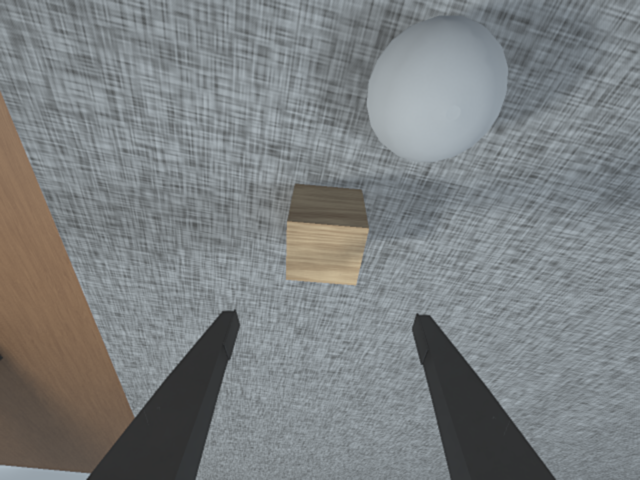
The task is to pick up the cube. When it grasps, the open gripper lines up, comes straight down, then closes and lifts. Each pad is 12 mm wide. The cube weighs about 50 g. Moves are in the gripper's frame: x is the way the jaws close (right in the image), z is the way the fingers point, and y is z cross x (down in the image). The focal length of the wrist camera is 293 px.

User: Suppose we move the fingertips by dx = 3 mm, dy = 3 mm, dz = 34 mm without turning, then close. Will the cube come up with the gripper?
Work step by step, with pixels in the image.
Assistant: Open fingertips: (260, 271) and (405, 273)
Their height above the table: 53 mm
Way in: clear.
Between the pads: nothing. They close 9 mm short of it.
Answer: No

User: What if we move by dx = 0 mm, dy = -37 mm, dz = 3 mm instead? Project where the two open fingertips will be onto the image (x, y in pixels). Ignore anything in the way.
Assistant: (224, 252) and (430, 256)

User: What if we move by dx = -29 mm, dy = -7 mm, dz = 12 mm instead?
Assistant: (182, 285) and (349, 288)

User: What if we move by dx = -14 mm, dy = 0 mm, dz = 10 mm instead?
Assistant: (215, 300) and (380, 303)

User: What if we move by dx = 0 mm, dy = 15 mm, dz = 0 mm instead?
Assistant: (243, 335) and (407, 339)

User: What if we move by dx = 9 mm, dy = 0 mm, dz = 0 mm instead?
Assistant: (257, 317) and (433, 321)

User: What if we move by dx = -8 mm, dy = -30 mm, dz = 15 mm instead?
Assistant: (217, 246) and (401, 249)

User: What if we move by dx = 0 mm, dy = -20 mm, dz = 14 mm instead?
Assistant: (238, 265) and (415, 268)

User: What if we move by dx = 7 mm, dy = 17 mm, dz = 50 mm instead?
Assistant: (273, 269) and (401, 271)
